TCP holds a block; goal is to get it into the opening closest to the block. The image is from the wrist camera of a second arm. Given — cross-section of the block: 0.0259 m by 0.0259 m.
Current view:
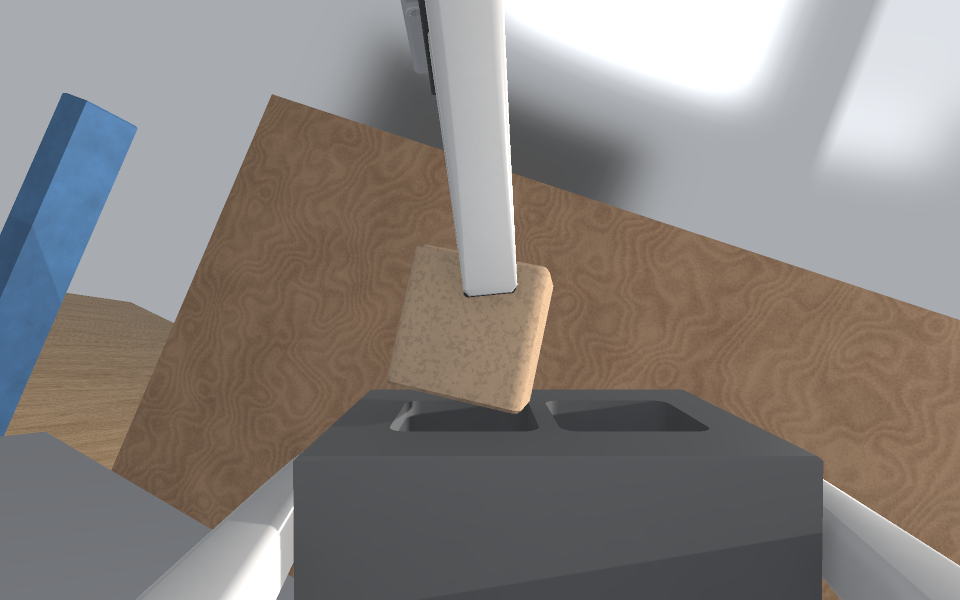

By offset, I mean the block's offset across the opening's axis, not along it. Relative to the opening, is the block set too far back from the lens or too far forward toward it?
Too far forward toward the lens, 2.5 mm.
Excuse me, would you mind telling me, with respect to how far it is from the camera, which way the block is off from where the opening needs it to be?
Too near the camera
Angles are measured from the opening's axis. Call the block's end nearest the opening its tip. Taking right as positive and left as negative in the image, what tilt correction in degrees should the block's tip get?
12°
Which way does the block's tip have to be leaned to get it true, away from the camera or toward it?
Away
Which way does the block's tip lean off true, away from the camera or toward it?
Toward
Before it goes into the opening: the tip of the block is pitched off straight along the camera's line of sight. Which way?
Toward the lens
